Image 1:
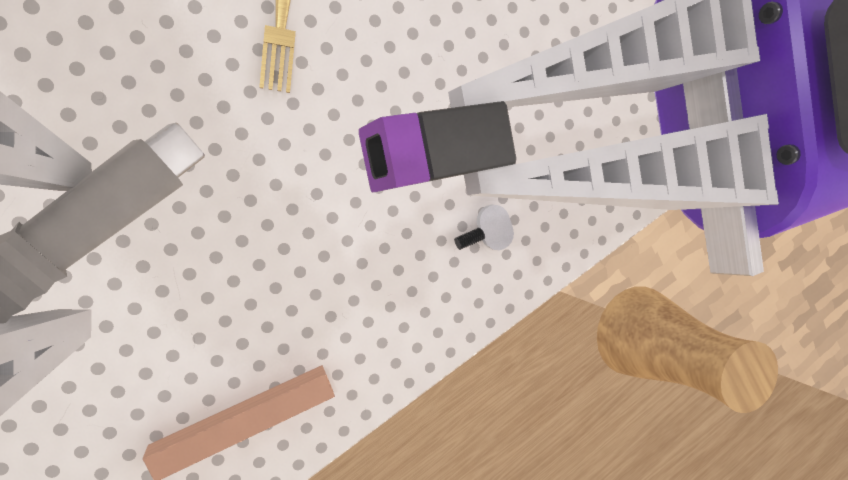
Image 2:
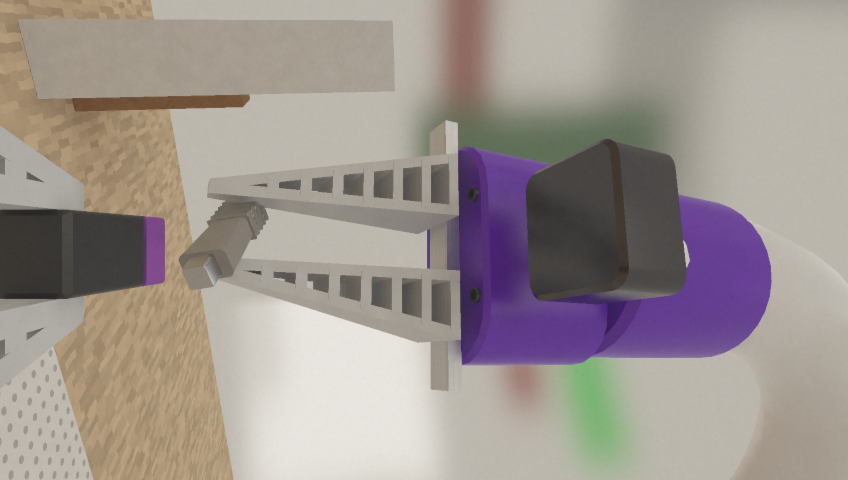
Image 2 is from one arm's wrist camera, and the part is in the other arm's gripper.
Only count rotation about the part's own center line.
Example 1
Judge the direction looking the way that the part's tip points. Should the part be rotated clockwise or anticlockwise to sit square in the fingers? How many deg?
Anticlockwise, 10°

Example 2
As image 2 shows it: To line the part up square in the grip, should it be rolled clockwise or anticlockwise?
Clockwise

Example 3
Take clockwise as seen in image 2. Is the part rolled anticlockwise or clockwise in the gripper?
Anticlockwise
